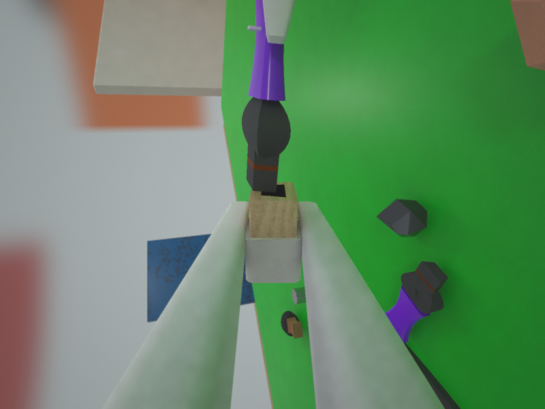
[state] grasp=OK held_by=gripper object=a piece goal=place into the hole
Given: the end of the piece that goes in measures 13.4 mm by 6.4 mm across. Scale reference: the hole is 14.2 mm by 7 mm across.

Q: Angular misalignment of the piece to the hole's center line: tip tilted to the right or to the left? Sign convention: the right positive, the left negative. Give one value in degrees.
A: -4
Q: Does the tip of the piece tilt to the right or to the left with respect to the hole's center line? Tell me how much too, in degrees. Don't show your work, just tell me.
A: left, 4°
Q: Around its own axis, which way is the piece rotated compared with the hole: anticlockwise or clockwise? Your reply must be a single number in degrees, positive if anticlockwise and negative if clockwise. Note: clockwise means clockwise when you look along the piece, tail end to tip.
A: +16
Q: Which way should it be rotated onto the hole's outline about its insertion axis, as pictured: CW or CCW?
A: CW
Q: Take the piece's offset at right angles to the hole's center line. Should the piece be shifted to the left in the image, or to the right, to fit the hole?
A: It should be shifted to the right.
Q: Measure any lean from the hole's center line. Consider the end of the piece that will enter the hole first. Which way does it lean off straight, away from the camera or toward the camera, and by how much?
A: Away from the camera, 4°
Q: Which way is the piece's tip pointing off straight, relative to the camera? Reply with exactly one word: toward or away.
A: away
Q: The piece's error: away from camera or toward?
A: Away from the camera.
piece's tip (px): (259, 185)
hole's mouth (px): (273, 190)
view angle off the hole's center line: 74°
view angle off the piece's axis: 71°
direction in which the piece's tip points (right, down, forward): [-0.08, 0.92, 0.38]
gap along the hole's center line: 1.1 mm
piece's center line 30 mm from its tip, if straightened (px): (258, 76)
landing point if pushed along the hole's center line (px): (259, 188)
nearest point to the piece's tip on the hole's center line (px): (273, 186)
